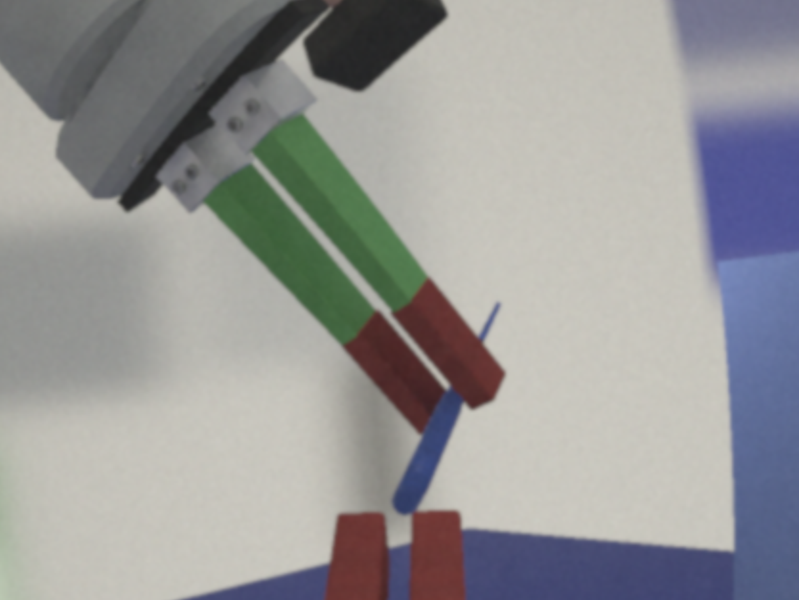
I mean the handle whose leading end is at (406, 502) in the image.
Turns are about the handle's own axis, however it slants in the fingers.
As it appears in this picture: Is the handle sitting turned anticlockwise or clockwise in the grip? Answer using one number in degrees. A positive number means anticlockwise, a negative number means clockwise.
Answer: 29

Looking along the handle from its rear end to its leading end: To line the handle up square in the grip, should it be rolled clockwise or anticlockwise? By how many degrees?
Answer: 29° anticlockwise

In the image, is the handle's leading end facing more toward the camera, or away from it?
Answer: toward

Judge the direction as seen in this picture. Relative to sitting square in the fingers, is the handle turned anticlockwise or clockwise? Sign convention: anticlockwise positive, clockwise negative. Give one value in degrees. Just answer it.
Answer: 29

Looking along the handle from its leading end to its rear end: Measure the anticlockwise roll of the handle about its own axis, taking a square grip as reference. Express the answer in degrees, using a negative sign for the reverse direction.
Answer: 29
